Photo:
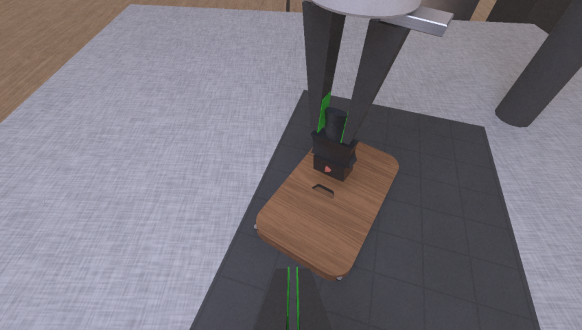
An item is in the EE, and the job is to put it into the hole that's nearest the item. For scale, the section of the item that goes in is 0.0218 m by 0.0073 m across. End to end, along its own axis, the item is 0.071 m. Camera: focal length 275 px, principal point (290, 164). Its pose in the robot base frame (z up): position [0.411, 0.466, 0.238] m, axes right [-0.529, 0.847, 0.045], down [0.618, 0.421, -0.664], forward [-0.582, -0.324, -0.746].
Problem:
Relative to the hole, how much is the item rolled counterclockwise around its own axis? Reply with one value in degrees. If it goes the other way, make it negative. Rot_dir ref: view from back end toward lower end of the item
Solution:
-4
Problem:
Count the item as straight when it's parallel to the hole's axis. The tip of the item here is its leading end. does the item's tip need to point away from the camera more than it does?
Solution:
yes
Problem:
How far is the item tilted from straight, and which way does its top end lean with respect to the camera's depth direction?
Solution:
2 degrees, top end away from the camera
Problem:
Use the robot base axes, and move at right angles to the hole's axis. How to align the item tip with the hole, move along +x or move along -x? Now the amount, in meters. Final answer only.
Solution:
0.004 m +x
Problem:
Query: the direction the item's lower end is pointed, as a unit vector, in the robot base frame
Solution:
[0.00, 0.14, -0.99]
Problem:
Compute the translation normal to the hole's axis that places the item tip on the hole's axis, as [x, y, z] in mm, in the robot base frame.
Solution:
[3.7, -3.6, 0.0]
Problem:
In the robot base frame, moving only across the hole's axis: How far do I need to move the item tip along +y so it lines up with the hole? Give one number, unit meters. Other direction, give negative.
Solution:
-0.004
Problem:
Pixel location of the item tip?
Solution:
(332, 174)
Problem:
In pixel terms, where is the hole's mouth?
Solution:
(324, 190)
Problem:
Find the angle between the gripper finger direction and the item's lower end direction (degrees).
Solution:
8
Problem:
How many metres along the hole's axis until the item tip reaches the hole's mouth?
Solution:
0.024 m
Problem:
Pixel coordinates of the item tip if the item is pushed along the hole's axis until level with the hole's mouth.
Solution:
(328, 189)
